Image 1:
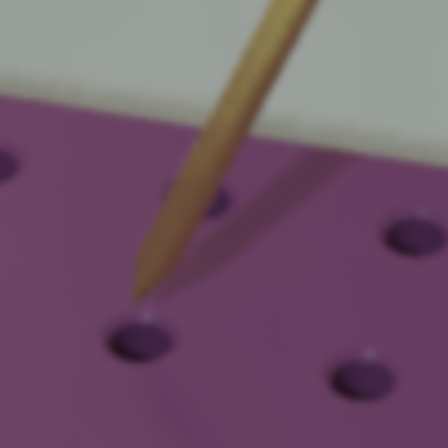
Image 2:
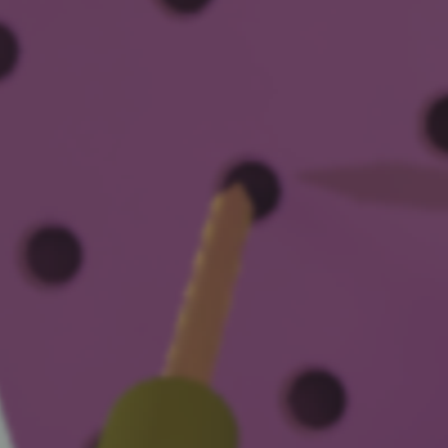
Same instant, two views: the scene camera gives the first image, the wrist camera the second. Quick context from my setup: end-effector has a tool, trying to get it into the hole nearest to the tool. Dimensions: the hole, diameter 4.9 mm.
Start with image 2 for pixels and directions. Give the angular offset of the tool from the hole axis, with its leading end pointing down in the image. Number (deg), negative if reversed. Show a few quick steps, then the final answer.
Leading end at [238, 186]
30 mm back along its center line: [191, 363]
If it were straight, that would be at [106, 209]
The difference has a component of 167.4 px down in the image
At about 15.25 px/mm, that's 167.4 / 15.25 = 11.0 mm
Its rear end leans asin(11.0 / 30) = 22° that way, so its leading end points up in the image
Answer: -22
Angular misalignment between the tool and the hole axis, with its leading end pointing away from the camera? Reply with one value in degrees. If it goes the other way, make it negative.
+6
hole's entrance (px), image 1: [140, 336]
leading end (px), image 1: [133, 302]
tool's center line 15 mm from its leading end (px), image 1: [207, 164]
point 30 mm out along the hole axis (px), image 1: [133, 20]
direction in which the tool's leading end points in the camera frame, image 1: [-0.38, 0.64, 0.67]
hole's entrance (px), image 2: [249, 191]
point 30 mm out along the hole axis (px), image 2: [121, 214]
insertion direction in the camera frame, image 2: [0.16, -0.01, 0.99]
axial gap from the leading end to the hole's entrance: 3.1 mm
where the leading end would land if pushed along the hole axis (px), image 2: [249, 184]
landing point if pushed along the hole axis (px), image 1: [134, 334]
